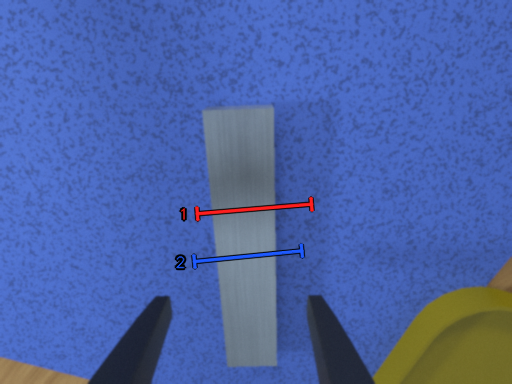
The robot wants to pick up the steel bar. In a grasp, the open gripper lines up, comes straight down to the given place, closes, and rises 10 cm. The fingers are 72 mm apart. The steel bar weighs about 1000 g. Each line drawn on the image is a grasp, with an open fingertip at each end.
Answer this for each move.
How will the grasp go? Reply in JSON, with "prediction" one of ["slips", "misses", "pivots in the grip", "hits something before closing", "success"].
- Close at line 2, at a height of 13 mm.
{"prediction": "pivots in the grip"}
